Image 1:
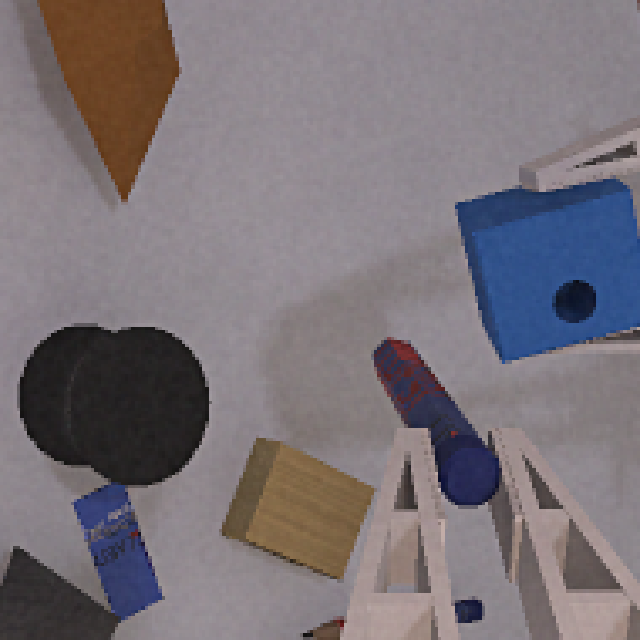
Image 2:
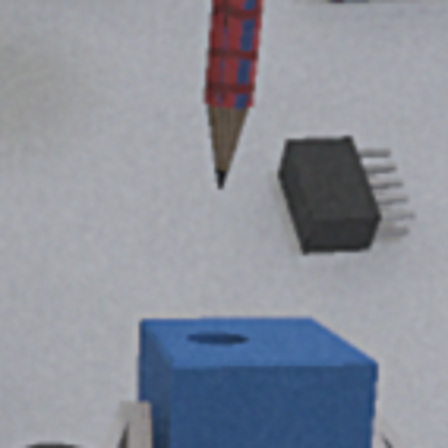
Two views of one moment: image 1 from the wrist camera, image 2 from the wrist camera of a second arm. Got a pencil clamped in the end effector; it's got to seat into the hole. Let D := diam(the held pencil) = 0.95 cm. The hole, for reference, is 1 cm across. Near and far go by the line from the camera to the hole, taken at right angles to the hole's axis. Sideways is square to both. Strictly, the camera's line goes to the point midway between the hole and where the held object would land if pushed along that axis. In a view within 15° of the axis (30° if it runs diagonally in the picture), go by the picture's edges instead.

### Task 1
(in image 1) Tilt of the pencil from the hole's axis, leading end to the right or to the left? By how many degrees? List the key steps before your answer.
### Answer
Leading end at [382, 342]
50 mm back along its center line: [424, 406]
If it were straight, that would be at [400, 424]
The difference has a component of 29.1 px to the right
At about 5.67 px/mm, that's 29.1 / 5.67 = 5.1 mm
Its rear end leans asin(5.1 / 50) = 6° that way, so its leading end points to the left
Final answer: left, 6°

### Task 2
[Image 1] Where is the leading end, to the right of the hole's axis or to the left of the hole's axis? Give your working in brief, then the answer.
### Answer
Leading end at [382, 342], hole at [575, 301]
Gap along the axis ≈ 19.6 mm
Pushed straight in, it lands at [377, 317]
Its miss has a component of 184.7 px to the left
Scale that way ≈ 4.47 px/mm
Offset = 184.7 / 4.47 = 41.3 mm
Final answer: left
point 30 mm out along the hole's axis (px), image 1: [604, 339]
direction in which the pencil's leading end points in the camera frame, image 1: [-0.14, -0.37, 0.92]
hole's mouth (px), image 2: [217, 338]
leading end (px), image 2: [220, 189]
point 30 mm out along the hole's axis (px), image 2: [224, 140]
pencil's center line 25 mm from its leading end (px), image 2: [233, 47]
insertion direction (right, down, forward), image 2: [-0.02, 0.94, 0.34]
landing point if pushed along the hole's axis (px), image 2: [216, 293]

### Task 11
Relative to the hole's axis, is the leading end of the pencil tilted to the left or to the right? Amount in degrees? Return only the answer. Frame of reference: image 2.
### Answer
left, 3°

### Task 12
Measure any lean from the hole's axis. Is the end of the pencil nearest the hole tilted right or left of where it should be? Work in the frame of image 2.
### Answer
left

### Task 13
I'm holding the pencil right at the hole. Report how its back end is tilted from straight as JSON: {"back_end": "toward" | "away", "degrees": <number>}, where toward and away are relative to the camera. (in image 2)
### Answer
{"back_end": "toward", "degrees": 5}

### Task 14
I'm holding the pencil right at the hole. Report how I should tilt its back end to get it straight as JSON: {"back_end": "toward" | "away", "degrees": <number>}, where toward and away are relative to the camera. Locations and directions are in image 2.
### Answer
{"back_end": "away", "degrees": 5}
